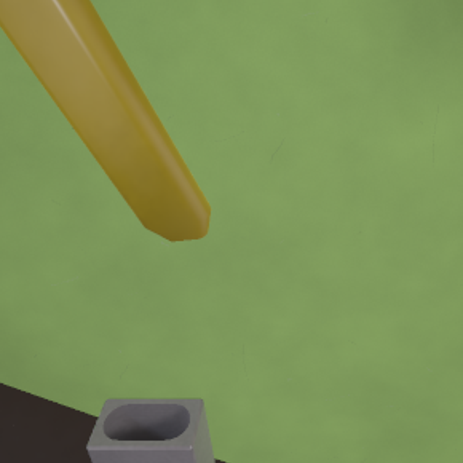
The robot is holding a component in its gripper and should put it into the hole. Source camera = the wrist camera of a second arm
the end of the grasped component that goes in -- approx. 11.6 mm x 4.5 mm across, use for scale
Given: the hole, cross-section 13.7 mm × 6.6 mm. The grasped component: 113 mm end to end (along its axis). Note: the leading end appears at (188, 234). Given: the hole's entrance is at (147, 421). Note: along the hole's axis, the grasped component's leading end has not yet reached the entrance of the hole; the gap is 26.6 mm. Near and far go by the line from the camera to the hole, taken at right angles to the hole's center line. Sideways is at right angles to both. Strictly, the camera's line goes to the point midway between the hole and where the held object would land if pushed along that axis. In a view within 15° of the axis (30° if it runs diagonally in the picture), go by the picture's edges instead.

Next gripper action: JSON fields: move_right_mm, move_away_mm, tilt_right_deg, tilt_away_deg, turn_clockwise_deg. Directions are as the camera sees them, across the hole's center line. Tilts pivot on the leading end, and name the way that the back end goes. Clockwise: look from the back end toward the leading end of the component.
{"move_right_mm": -12.0, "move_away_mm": -10.6, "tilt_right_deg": 19, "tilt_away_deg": 2, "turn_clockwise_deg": -10}
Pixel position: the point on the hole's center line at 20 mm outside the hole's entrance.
(122, 332)
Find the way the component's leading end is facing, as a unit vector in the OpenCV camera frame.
[0.28, 0.72, 0.64]
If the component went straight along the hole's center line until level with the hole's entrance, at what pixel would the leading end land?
(208, 353)
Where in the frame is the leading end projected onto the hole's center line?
(112, 296)
